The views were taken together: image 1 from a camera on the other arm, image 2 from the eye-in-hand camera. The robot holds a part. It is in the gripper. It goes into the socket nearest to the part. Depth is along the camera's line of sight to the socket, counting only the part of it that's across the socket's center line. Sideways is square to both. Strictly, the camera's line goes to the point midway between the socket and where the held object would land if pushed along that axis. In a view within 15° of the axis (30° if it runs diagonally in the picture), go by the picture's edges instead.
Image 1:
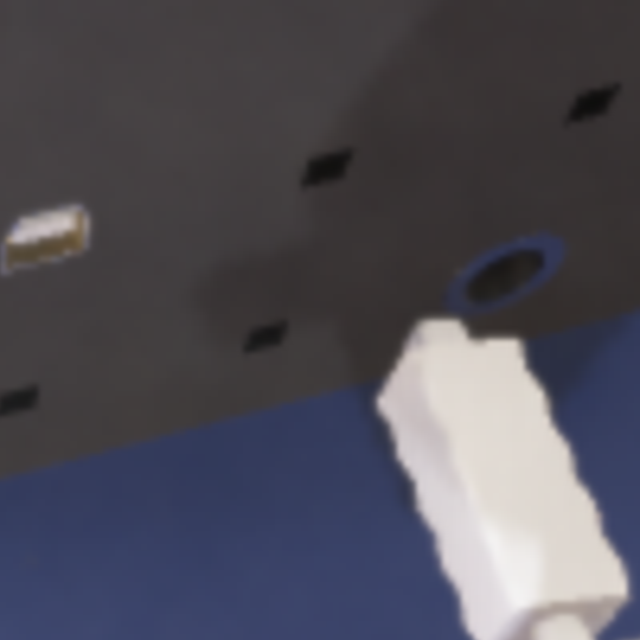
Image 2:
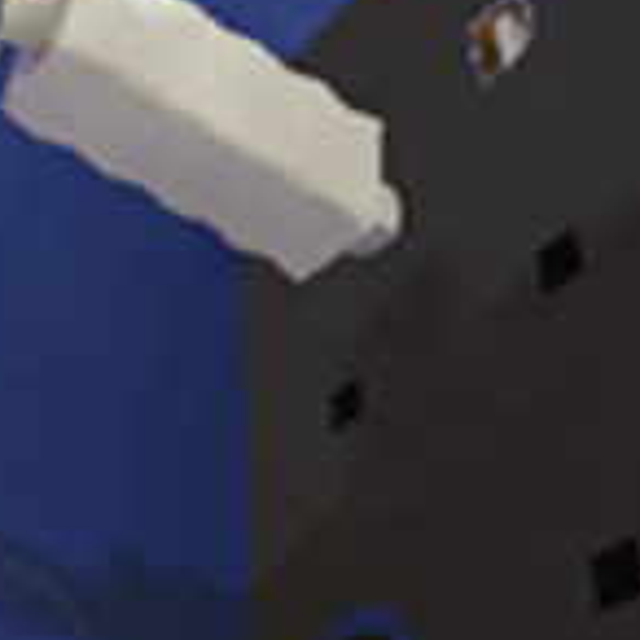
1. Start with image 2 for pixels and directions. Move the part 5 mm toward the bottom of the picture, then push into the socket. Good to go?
Not yet. That move goes the wrong way. Tilt the part's back end 5° toward the bottom of the picture and 5° to the near side, pivoting on its tip. Turn it 4° counterclockwise, as seen from its back end. Shift the part 5 mm toward the top of the picture. Then guide it straight in.
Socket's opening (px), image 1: (326, 168)
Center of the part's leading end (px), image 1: (429, 330)
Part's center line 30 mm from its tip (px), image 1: (547, 605)
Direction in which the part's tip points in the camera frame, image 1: [-0.18, -0.82, 0.54]
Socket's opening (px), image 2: (559, 261)
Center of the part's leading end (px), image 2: (384, 229)
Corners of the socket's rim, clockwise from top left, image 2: (535, 253), (574, 225), (585, 269), (544, 297)
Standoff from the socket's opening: 19 mm
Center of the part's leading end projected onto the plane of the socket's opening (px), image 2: (537, 307)
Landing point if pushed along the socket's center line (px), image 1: (345, 184)
